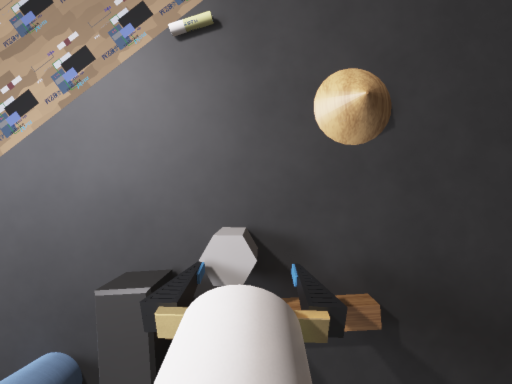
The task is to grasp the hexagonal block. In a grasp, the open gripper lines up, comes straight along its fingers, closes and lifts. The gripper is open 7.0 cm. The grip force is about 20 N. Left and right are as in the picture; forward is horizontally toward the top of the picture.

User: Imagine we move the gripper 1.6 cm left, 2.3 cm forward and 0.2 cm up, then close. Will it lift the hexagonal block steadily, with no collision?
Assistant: No
